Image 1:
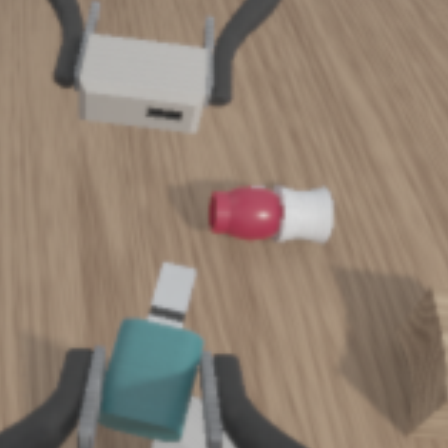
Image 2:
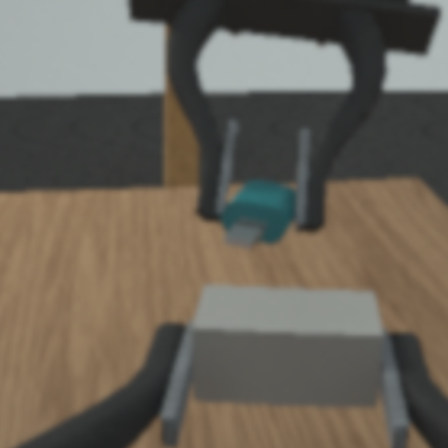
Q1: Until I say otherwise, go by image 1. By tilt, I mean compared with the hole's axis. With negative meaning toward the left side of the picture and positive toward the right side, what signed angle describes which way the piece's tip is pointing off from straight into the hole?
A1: +10°
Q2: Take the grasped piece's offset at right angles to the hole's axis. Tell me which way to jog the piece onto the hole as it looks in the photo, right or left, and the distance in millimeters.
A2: Left, 7.0 millimeters
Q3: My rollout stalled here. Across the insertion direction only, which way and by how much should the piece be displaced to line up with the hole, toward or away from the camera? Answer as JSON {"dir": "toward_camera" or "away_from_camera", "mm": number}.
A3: {"dir": "toward_camera", "mm": 2.9}
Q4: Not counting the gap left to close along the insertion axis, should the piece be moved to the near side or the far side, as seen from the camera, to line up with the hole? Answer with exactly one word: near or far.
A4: near
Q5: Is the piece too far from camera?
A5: Yes
